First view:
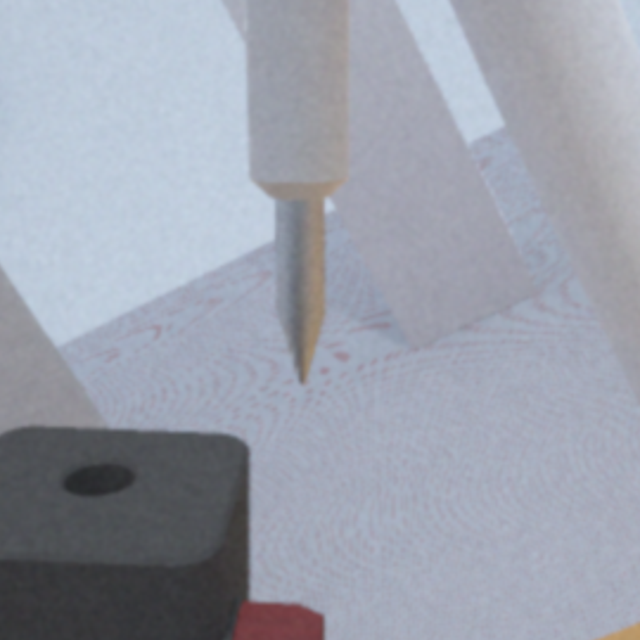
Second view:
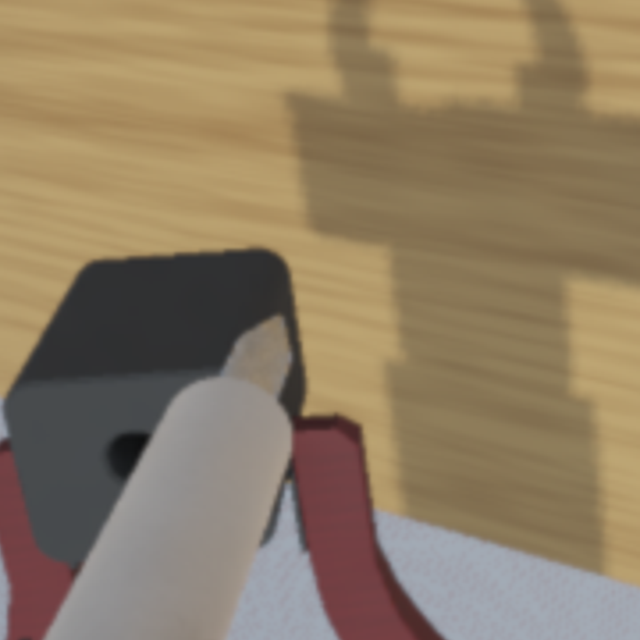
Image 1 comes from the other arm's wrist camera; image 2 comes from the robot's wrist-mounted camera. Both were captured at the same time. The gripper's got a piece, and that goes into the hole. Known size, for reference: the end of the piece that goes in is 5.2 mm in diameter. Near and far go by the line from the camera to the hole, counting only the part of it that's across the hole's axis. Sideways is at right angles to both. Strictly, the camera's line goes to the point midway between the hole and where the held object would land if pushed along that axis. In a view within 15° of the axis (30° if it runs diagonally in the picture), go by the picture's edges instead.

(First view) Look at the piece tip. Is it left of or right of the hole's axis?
right

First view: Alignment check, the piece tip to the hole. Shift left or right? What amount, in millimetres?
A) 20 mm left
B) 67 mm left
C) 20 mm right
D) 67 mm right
A

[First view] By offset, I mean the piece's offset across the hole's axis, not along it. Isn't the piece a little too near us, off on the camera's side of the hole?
No

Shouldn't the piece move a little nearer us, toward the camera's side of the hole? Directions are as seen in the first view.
Yes

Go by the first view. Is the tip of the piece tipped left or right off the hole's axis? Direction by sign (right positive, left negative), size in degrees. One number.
1

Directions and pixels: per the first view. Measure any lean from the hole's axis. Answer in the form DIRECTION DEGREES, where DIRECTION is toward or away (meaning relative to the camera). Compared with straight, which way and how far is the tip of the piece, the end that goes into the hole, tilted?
toward 5
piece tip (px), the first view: (302, 382)
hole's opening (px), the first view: (99, 476)
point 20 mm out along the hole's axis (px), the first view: (89, 266)
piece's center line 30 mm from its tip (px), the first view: (298, 99)
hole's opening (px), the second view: (137, 460)
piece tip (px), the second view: (278, 319)
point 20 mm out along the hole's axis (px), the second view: (84, 592)
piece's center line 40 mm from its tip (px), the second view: (170, 566)
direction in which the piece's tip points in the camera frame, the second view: [0.03, -0.30, 0.95]
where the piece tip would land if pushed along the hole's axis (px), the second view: (282, 305)
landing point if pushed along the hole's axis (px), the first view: (302, 405)

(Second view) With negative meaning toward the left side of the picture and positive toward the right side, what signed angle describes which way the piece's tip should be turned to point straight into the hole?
-4°

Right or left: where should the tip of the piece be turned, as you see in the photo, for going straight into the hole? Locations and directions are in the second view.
left

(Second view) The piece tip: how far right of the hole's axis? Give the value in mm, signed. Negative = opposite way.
8

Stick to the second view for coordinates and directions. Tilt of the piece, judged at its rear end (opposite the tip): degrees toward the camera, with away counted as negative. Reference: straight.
3°
